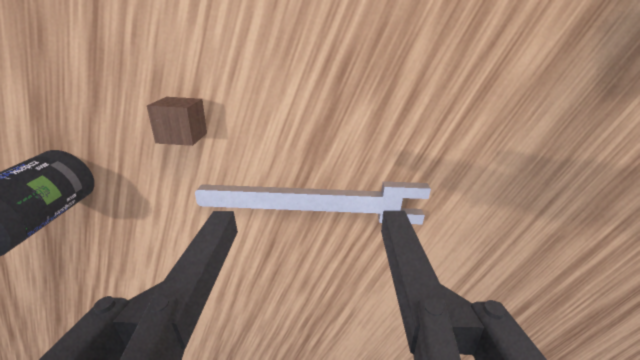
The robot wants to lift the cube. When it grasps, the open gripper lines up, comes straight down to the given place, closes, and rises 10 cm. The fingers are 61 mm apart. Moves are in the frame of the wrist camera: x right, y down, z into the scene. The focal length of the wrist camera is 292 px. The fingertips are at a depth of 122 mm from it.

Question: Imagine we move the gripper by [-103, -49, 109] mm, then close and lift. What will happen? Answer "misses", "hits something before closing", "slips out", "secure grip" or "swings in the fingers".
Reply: secure grip

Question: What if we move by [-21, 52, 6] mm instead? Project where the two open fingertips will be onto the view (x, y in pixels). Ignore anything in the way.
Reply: [192, 337] and [330, 339]

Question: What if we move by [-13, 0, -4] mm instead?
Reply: [200, 223] and [350, 223]

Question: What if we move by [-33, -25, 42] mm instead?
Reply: [198, 166] and [306, 165]

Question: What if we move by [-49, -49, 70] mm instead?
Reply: [192, 132] and [283, 131]

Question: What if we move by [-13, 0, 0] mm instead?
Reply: [204, 222] and [350, 222]

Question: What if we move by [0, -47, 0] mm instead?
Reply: [236, 110] and [382, 108]

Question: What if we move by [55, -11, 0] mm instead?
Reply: [366, 196] and [515, 195]
